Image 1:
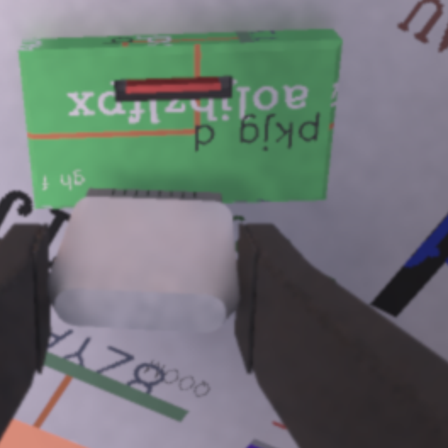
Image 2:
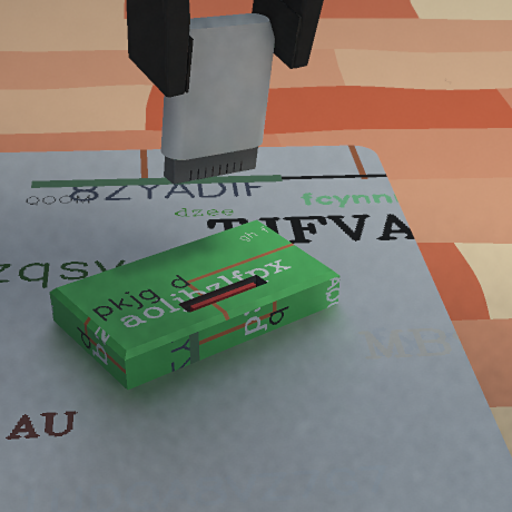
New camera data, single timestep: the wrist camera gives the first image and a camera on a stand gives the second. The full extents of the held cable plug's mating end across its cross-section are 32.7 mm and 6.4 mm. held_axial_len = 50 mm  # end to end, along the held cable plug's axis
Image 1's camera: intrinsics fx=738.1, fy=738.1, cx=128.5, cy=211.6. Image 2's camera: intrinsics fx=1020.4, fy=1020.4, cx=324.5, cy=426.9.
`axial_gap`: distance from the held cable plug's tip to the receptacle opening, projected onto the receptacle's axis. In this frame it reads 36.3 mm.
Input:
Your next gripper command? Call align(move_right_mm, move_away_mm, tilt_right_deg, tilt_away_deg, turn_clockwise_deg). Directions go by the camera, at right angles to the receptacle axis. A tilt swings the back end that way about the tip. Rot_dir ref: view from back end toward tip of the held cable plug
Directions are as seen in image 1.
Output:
align(8.1, -15.5, 4, 4, -2)
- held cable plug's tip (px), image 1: [154, 201]
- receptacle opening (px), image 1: [173, 89]
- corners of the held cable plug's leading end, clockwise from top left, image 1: [87, 187], [221, 192], [220, 216], [88, 211]
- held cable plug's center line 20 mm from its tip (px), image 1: [149, 238]
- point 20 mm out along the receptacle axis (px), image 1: [177, 115]
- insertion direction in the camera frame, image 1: [0.00, -0.48, 0.88]
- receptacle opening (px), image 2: [223, 293]
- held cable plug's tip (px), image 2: [210, 172]
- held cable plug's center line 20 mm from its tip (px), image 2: [215, 115]
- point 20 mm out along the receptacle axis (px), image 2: [222, 241]
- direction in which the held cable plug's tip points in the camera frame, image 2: [-0.15, 0.76, 0.63]
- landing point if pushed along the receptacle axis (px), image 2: [213, 267]
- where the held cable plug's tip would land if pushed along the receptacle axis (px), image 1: [150, 143]
